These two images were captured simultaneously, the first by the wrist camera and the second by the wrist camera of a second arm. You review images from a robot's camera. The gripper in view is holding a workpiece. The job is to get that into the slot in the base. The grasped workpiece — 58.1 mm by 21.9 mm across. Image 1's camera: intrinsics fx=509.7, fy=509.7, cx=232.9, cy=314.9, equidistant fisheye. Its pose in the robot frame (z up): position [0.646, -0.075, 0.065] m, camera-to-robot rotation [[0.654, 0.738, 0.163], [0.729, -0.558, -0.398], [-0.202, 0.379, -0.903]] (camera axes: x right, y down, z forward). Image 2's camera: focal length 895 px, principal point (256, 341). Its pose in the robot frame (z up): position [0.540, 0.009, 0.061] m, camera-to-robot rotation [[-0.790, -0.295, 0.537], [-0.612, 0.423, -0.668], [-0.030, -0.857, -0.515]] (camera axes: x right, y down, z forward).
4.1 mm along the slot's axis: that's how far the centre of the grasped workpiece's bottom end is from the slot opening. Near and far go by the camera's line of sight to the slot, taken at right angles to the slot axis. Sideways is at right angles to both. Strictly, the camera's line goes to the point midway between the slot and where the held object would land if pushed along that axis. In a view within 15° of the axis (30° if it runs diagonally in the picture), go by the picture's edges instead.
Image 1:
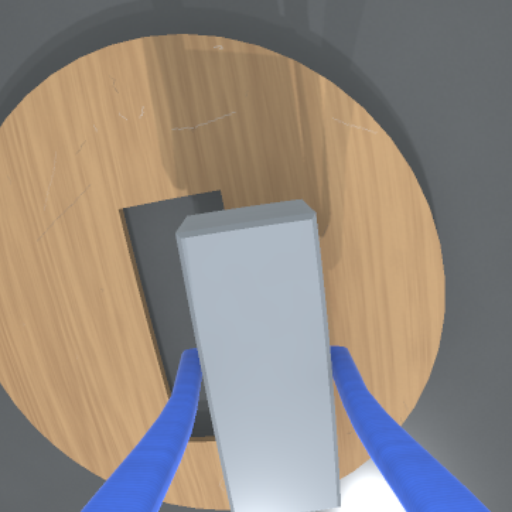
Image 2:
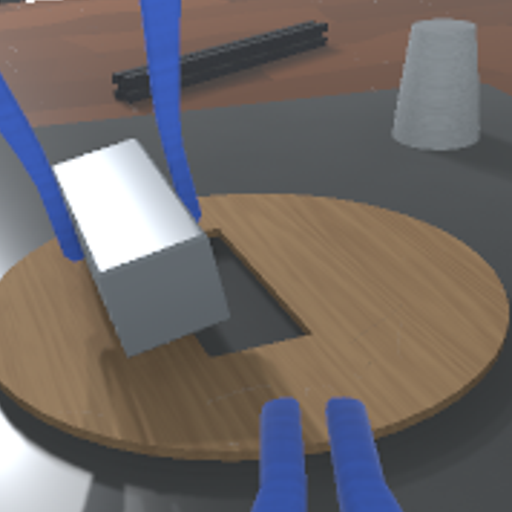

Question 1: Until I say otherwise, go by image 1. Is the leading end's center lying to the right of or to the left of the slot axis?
Right
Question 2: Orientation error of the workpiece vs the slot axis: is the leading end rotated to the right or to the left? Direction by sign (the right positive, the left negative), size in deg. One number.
-9
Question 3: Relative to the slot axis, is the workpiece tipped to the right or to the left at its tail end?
Right
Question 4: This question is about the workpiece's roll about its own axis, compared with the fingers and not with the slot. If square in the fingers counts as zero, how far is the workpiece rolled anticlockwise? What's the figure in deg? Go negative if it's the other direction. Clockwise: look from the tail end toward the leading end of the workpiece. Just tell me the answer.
8
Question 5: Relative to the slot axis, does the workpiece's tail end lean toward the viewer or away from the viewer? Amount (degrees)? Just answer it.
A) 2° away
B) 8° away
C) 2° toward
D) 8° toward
D
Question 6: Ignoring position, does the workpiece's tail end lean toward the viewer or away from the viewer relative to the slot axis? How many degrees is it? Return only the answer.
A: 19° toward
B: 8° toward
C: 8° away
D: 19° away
B
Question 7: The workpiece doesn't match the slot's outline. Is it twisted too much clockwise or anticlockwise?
clockwise
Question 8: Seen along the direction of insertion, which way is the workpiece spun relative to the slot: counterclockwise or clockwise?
It's spun clockwise.
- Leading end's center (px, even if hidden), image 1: (264, 346)
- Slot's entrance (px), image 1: (197, 331)
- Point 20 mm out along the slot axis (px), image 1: (169, 375)
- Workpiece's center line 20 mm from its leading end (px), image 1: (270, 392)
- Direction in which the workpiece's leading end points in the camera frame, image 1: [0.01, -0.33, 0.94]
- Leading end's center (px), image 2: (145, 275)
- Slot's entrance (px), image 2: (214, 284)
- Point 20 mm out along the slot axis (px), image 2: (209, 202)
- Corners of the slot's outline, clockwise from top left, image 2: (133, 244), (218, 228), (313, 333), (209, 358)
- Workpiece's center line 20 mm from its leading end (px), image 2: (119, 196)
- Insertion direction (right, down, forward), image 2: [0.03, 0.86, 0.51]
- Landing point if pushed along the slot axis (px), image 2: (147, 291)
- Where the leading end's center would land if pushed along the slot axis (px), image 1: (267, 338)
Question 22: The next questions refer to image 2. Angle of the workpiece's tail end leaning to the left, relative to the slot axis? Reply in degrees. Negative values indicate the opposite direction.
11
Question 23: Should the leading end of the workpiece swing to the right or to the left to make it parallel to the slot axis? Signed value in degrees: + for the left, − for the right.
11
